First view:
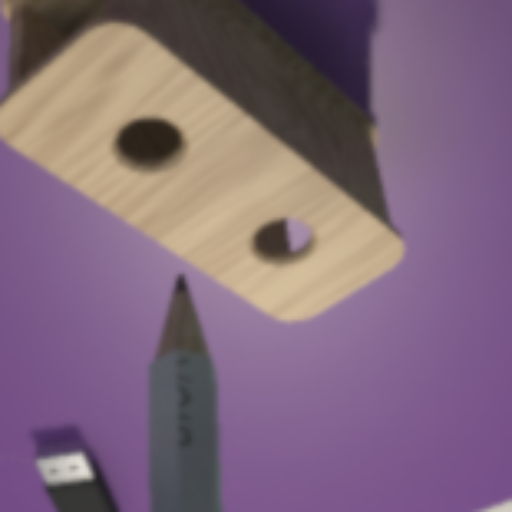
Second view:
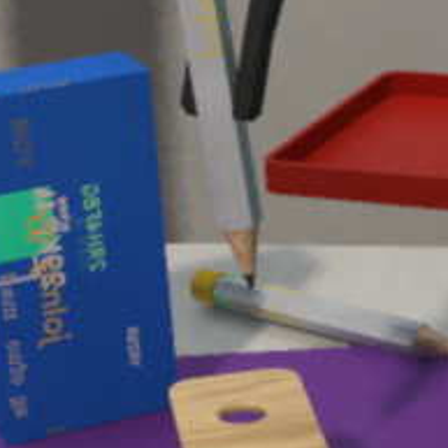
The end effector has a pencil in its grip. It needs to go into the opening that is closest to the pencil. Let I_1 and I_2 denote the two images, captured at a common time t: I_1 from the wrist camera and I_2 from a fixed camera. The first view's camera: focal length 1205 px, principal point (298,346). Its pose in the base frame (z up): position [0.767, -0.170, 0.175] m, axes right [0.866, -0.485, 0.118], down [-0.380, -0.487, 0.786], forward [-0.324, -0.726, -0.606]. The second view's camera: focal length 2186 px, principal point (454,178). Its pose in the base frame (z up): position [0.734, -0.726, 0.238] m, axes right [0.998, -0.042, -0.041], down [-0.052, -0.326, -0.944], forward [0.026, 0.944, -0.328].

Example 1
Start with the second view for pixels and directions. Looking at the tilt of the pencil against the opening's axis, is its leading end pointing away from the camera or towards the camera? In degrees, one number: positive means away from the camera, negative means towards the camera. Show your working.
Leading end at (251,287)
50 mm back along its center line: (214,73)
If it were straight, that would be at (234,67)
The difference has a component of 3.0 px towards the camera
At about 1.31 px/mm, that's 3.0 / 1.31 = 2.3 mm
Its tail end leans asin(2.3 / 50) = 3° that way, so its leading end points away from the camera
=> +3
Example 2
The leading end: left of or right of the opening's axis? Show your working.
Leading end at (251,287), opening at (243,412)
Gap along the axis ≈ 29.5 mm
Pushed straight in, it lands at (261,410)
Its miss has a component of 17.7 px right
Scale that way ≈ 4.52 px/mm
Offset = 17.7 / 4.52 = 3.9 mm
=> right
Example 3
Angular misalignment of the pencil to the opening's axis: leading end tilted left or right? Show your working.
Leading end at (251,287)
50 mm back along its center line: (214,73)
If it were straight, that would be at (234,67)
The difference has a component of 20.7 px left
At about 4.79 px/mm, that's 20.7 / 4.79 = 4.3 mm
Its tail end leans asin(4.3 / 50) = 5° that way, so its leading end points right
=> right
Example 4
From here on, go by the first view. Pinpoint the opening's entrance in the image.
(149,145)
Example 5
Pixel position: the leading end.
(181,275)
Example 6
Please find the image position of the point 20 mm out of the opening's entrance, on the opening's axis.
(155,238)
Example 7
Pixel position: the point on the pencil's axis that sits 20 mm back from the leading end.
(183,396)
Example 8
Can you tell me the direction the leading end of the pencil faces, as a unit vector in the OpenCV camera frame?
[-0.07, -0.84, 0.54]
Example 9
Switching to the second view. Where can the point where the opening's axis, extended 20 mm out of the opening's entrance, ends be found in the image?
(236,329)
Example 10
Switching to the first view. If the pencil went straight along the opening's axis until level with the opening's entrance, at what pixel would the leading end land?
(169,134)
